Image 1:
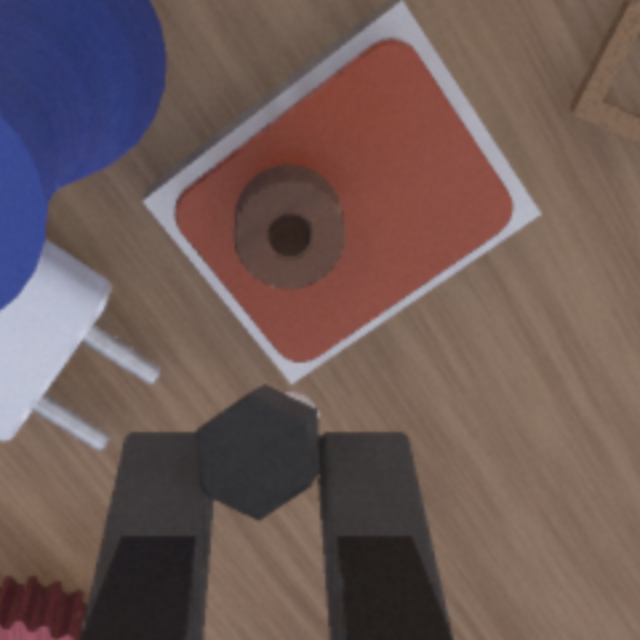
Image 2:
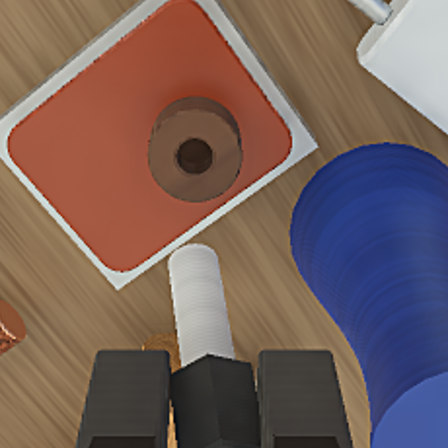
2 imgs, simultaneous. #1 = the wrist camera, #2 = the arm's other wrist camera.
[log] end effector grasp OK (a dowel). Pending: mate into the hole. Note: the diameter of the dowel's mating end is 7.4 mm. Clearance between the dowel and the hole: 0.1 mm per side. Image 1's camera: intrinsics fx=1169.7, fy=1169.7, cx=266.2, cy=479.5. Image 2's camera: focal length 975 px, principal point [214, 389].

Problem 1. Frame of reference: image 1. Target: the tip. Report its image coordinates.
[290, 420]

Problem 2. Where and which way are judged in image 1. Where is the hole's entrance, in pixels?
[289, 236]

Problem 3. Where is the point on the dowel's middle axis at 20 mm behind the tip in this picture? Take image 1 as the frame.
[273, 438]

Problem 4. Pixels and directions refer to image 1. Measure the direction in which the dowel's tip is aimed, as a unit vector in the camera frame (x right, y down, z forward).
[0.12, -0.15, 0.98]

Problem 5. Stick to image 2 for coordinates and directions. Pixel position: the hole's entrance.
[194, 157]

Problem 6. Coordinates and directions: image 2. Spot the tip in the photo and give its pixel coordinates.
[193, 262]

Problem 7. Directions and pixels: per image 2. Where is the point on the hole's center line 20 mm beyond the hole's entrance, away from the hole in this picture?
[193, 190]

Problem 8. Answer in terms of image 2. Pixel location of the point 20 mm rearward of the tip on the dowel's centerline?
[208, 365]

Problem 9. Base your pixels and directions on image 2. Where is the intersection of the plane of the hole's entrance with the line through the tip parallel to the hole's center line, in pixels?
[198, 138]

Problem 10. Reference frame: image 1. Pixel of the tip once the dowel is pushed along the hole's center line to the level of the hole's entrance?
[284, 259]

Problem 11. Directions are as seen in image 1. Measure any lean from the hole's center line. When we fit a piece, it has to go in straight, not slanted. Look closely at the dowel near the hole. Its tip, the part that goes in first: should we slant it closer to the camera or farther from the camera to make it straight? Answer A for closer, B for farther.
A

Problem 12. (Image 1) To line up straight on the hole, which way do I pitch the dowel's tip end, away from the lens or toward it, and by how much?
Toward the lens, 21°

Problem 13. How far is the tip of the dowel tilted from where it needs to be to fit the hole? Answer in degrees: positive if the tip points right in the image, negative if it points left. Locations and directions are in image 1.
+6°

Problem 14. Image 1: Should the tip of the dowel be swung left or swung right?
It should be swung left.

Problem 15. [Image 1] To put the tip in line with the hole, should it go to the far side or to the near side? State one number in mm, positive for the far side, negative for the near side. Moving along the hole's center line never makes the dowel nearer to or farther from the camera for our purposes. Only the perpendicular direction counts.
-4

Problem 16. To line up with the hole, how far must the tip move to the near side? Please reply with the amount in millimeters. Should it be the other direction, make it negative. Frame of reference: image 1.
4

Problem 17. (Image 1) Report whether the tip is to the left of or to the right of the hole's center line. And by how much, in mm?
Left, 1 mm
